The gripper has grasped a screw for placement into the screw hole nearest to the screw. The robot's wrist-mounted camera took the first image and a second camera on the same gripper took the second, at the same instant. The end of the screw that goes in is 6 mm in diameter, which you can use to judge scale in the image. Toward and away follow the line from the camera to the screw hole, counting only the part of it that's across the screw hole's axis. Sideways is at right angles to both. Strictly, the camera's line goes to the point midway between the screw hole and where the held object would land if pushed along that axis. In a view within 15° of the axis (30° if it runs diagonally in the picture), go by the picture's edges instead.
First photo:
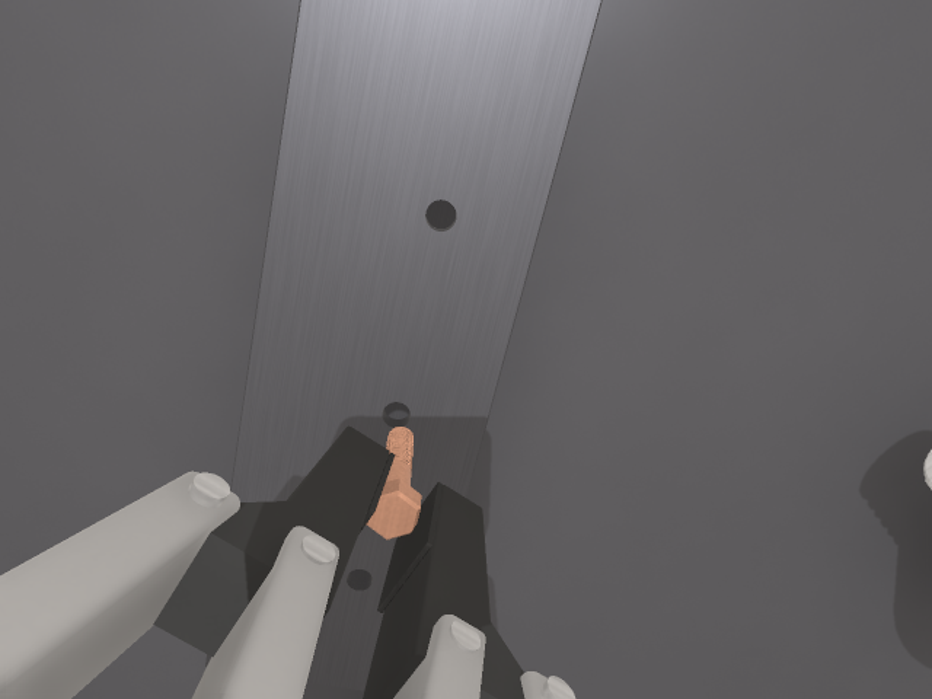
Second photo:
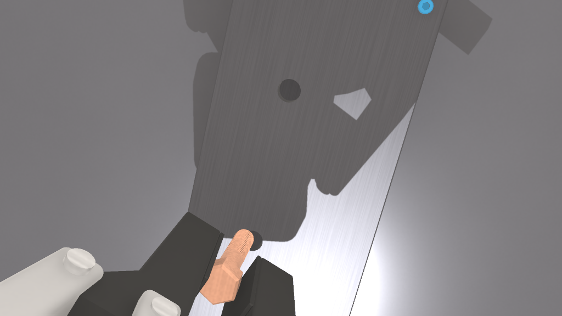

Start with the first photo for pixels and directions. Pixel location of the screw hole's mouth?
(396, 415)
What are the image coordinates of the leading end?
(400, 437)
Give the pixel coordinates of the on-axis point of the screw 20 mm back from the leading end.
(396, 483)
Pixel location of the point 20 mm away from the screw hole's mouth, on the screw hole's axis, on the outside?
(389, 453)
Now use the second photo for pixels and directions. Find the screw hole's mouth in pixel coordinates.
(252, 240)
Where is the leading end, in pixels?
(244, 238)
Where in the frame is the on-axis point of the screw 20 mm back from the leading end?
(228, 265)
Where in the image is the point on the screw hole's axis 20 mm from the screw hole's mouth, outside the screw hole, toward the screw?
(239, 268)
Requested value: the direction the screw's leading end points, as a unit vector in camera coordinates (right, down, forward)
[0.13, -0.19, 0.97]
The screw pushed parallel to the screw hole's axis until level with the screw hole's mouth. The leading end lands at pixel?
(247, 231)
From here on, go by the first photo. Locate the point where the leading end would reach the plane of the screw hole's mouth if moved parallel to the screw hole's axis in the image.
(402, 426)
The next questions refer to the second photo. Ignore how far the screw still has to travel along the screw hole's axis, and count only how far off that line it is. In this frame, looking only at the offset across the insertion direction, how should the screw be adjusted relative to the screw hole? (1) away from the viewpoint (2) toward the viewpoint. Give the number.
1
